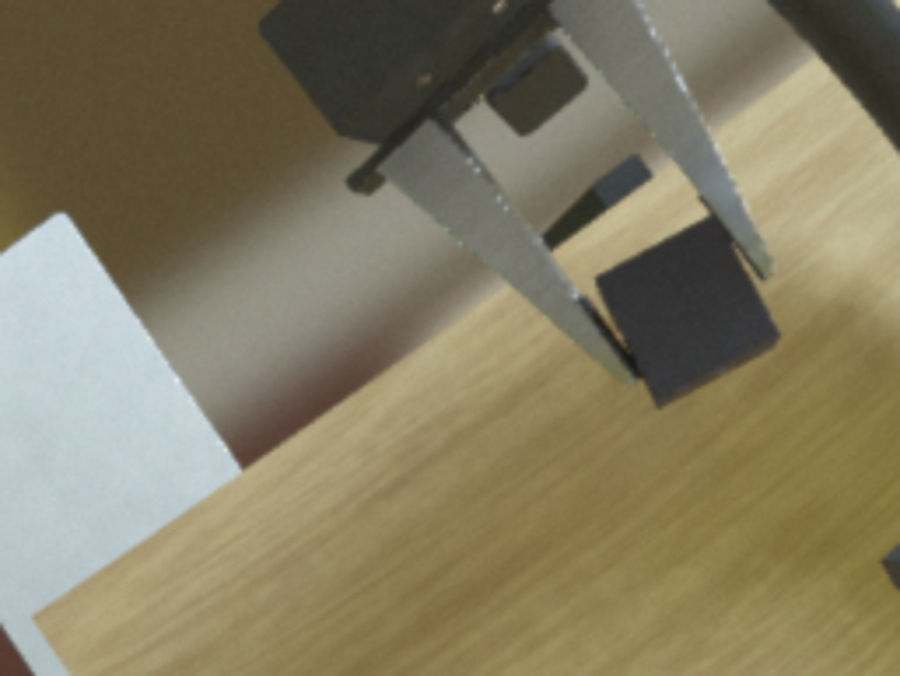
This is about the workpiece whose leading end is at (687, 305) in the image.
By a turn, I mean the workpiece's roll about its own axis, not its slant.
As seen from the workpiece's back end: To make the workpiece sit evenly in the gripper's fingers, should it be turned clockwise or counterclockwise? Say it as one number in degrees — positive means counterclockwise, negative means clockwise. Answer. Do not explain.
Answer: -7.9
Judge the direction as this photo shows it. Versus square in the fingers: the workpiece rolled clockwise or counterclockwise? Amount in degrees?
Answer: Clockwise, 7.9°
